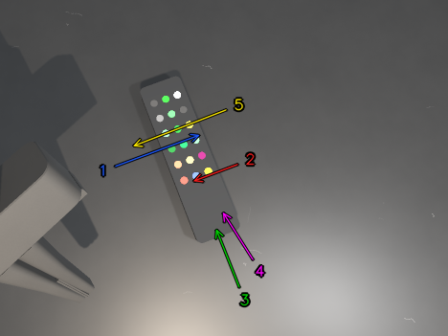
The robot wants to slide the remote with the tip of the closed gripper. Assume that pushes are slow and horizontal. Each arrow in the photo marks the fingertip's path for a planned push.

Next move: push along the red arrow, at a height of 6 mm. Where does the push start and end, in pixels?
From (237, 164) to (194, 180)

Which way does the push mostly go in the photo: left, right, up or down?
left

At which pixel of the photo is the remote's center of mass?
(187, 157)

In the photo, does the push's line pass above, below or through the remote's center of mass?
Below it

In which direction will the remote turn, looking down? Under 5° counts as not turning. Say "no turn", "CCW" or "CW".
CW
